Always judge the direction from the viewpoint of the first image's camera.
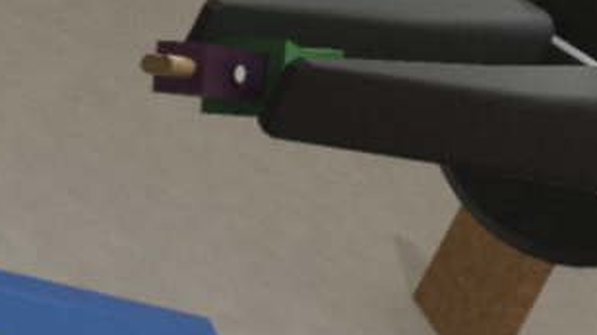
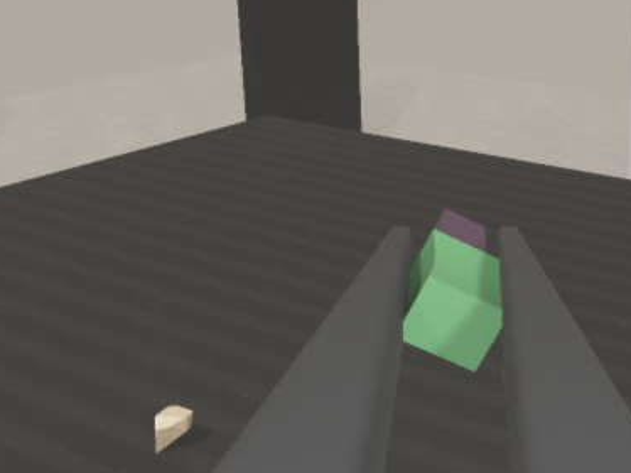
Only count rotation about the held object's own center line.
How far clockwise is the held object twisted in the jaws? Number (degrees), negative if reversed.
-27
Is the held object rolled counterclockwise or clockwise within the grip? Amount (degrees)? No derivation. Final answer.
Counterclockwise, 27°
